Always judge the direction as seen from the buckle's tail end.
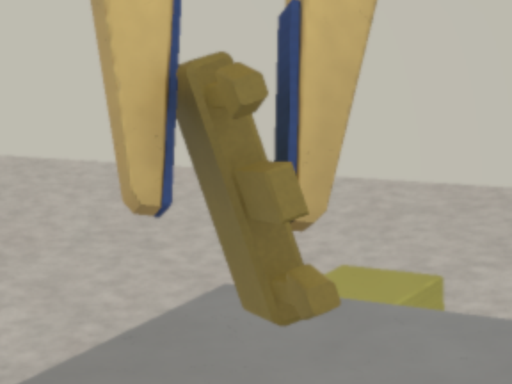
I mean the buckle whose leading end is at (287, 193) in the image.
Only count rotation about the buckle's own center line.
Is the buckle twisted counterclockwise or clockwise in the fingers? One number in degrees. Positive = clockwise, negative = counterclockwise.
25.9

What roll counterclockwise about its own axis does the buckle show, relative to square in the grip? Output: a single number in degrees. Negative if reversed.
-25.9
